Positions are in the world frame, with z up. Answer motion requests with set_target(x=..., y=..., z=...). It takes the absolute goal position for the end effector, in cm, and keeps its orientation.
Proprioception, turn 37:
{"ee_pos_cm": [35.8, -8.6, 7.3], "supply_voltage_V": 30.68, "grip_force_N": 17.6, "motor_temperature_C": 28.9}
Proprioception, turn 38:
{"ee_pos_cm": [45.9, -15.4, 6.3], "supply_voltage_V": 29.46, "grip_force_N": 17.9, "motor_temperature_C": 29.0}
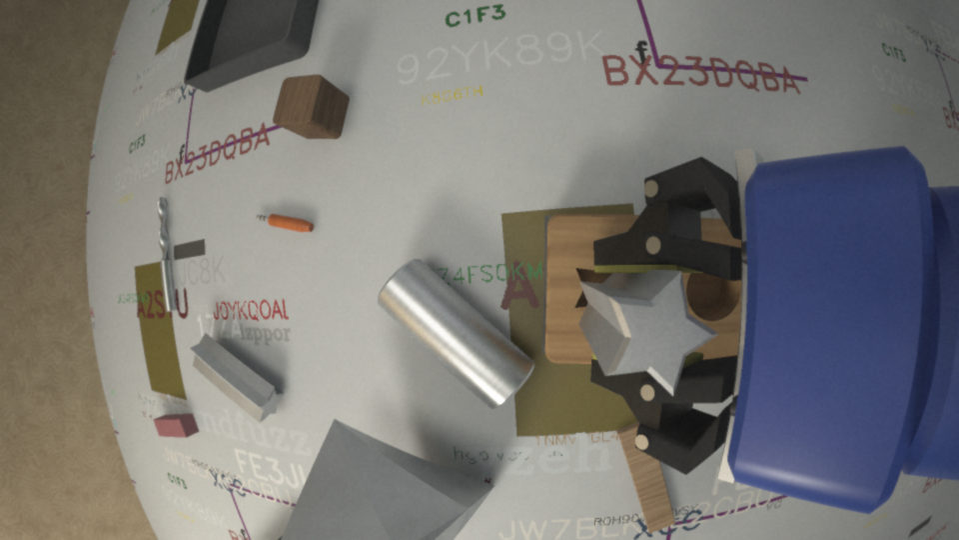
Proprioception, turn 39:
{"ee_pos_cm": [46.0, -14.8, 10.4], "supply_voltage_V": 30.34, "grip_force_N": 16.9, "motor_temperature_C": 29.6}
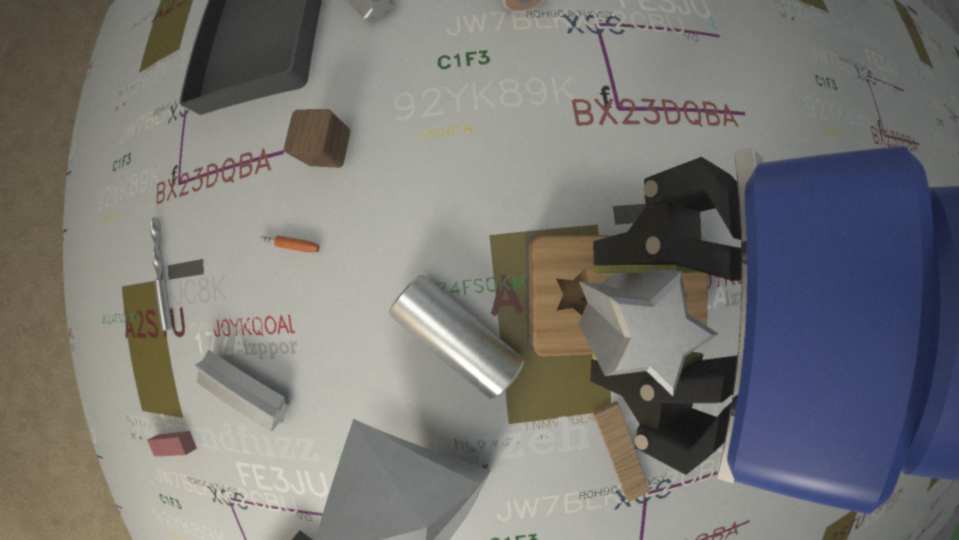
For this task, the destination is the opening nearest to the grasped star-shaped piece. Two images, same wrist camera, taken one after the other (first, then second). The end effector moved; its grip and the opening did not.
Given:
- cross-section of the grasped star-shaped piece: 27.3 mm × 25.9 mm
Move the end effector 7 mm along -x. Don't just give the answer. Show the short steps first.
Now at [46.0, -14.8, 10.4]
Move by [-0.7, 0.0, 0.0]
x: 46.0 - 0.7 = 45.3
y: -14.8 + 0.0 = -14.8
z: 10.4 + 0.0 = 10.4
=> set_target(x=45.3, y=-14.8, z=10.4)
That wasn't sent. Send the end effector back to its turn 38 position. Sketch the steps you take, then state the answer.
Now at [46.0, -14.8, 10.4]
Move by [-0.1, -0.6, -4.1]
x: 46.0 - 0.1 = 45.9
y: -14.8 - 0.6 = -15.4
z: 10.4 - 4.1 = 6.3
=> set_target(x=45.9, y=-15.4, z=6.3)
